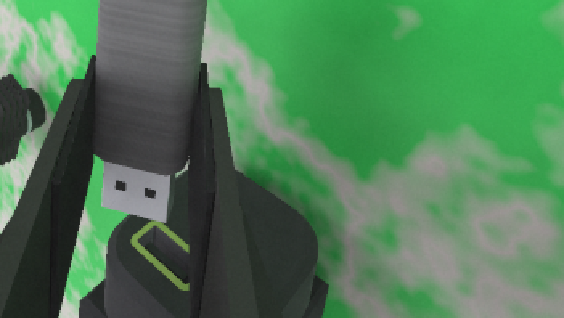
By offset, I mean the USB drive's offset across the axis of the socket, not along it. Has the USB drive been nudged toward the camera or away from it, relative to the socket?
Away from it
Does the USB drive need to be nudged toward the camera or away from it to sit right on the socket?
Toward it
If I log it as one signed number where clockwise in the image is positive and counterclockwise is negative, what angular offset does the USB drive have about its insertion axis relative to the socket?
-28°
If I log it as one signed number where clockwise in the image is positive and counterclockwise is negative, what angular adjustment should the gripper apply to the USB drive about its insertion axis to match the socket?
28°
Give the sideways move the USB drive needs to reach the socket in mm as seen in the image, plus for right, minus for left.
+6 mm
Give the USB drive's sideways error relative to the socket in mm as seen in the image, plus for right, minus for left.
-6 mm
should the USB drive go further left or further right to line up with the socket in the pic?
further right
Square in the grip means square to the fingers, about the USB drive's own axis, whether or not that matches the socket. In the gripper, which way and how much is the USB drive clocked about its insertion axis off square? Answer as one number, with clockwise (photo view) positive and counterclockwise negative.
14°
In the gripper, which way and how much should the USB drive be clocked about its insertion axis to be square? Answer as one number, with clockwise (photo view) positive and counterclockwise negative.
-14°
